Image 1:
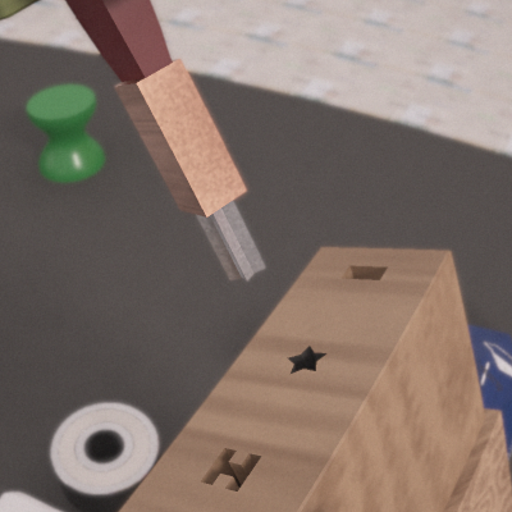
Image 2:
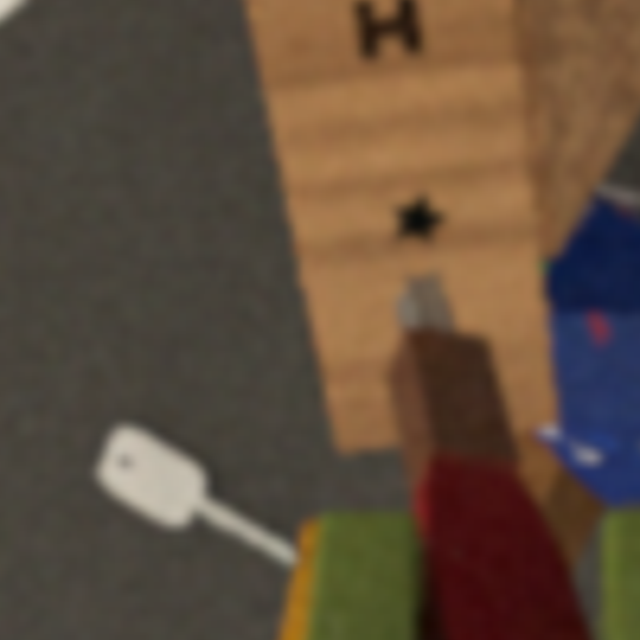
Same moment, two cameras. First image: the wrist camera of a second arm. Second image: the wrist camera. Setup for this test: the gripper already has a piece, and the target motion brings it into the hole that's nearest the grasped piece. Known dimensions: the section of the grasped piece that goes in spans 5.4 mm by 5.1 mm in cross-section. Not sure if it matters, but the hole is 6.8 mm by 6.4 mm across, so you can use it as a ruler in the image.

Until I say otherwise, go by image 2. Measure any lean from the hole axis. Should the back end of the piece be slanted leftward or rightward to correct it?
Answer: It should be slanted leftward.

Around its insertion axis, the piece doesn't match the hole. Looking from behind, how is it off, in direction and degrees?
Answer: Clockwise by 24°

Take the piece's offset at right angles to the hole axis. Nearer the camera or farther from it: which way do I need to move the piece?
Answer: Farther from it.
